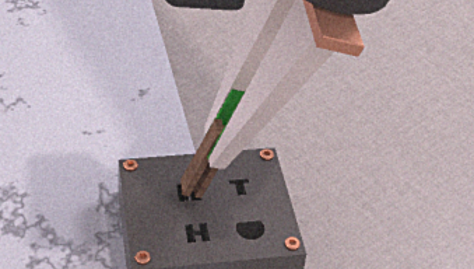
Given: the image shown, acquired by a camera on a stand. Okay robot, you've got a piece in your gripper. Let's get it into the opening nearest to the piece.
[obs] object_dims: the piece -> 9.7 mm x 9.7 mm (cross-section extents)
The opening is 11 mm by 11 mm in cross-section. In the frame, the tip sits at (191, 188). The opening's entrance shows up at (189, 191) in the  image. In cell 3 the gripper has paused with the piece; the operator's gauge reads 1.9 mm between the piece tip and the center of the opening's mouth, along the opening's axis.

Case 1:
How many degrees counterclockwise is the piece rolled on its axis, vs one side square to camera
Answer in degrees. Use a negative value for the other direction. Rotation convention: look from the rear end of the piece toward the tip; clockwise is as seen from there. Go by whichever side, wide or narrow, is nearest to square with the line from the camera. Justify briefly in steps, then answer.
Across its tip, its midline runs from (181, 186) to (200, 190)
Square to the camera, that would run from (182, 183) to (199, 193)
So it's rolled about 29° counterclockwise
Final answer: 29
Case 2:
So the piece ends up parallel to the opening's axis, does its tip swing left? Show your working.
Tip at (191, 188)
10 mm back along its center line: (198, 175)
If it were straight, that would be at (192, 174)
The difference has a component of 6.7 px right
At about 2.11 px/mm, that's 6.7 / 2.11 = 3.2 mm
Its rear end leans asin(3.2 / 10) = 19° that way, so its tip points left
Final answer: No
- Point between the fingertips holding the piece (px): (212, 149)
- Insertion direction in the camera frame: [-0.06, 0.82, 0.57]
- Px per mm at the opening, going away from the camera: 1.6
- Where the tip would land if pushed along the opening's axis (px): (190, 191)
